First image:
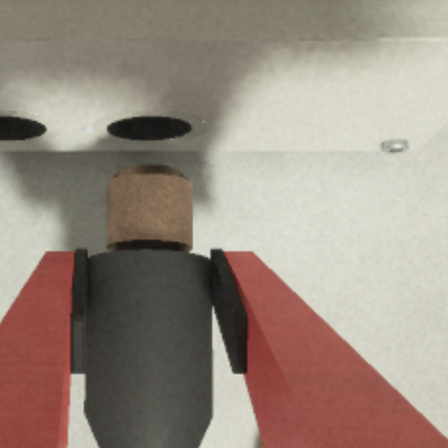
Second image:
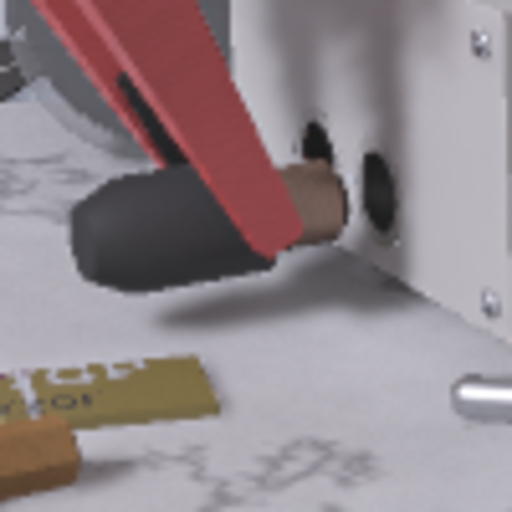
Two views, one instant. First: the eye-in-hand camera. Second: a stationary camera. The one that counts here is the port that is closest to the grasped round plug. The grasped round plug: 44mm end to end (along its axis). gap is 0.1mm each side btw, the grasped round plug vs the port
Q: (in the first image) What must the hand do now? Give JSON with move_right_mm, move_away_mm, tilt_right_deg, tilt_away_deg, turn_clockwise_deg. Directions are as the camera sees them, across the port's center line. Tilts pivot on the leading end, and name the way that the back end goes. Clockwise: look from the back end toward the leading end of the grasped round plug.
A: {"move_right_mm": 0.0, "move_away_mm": -0.1, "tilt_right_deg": 1, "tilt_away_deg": -1, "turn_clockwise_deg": 0}
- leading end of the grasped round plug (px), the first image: (149, 171)
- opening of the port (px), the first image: (149, 128)
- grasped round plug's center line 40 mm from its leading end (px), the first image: (148, 438)
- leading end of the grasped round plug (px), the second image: (338, 198)
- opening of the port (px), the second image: (377, 191)
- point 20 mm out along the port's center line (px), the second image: (264, 211)
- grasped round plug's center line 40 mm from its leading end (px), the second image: (104, 239)
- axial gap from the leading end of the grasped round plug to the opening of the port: 7.0 mm
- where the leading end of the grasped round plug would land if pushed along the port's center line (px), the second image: (377, 192)
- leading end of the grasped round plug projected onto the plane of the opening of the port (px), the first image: (149, 128)
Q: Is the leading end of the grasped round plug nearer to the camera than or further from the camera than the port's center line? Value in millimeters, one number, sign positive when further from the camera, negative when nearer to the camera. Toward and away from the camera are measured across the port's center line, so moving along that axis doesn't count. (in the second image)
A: 0.0
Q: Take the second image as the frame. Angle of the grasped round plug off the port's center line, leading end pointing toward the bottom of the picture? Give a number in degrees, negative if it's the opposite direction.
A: 0
